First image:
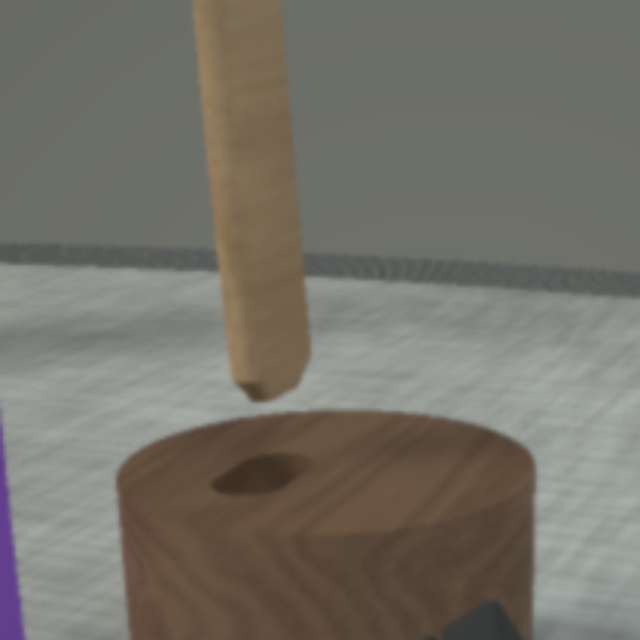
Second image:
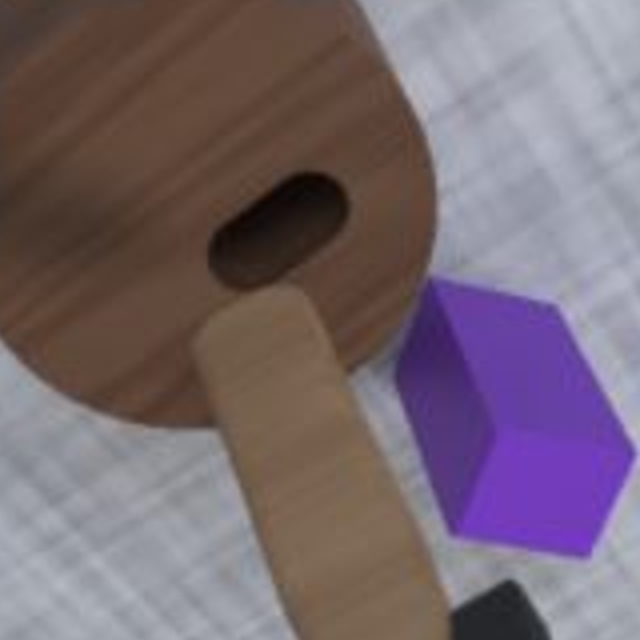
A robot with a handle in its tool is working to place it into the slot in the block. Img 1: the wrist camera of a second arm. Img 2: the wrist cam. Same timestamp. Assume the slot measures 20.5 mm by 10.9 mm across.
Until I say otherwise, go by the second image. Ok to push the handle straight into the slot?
No. Swing the handle's back end 4.6 degrees to the left, pivoting on its leading end. Turn it 9.6 degrees anticlockwise, as seen from its back end. Move the handle 6.8 mm to the right and 4.7 mm toward the viewer. Then slide it straight in.
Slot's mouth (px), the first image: (263, 473)
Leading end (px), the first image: (275, 392)
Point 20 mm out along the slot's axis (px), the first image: (257, 335)
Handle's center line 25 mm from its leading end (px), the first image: (257, 224)
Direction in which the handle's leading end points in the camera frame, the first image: [0.06, 0.92, 0.38]
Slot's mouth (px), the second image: (278, 232)
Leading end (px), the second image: (244, 313)
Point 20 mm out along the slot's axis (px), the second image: (300, 306)
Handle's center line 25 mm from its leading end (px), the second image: (286, 413)
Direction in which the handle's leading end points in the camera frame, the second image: [-0.27, -0.55, 0.79]
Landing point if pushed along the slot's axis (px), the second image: (235, 277)
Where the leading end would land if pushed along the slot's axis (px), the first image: (277, 456)

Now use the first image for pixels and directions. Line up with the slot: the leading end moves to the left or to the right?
Left
